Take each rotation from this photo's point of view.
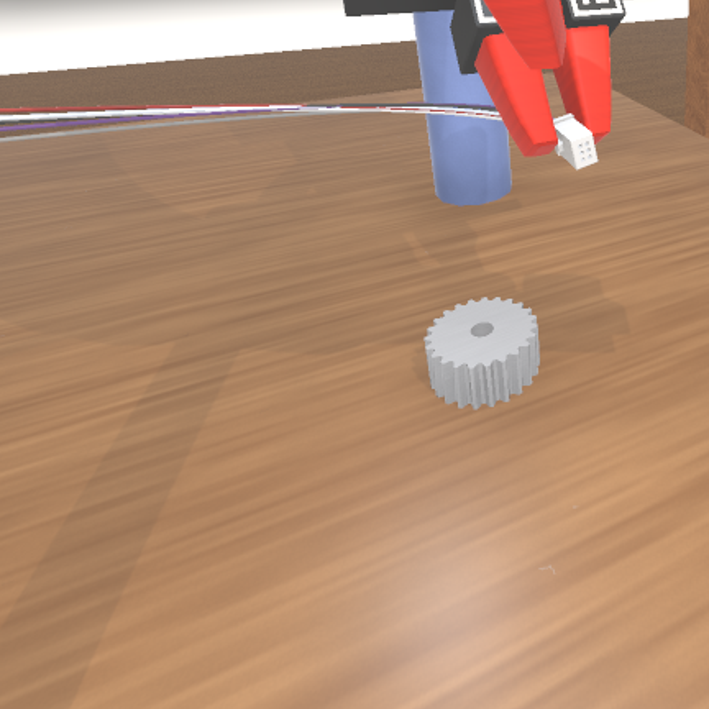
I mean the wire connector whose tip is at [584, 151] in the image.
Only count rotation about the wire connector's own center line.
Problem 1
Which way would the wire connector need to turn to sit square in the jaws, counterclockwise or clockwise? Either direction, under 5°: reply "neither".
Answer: Clockwise
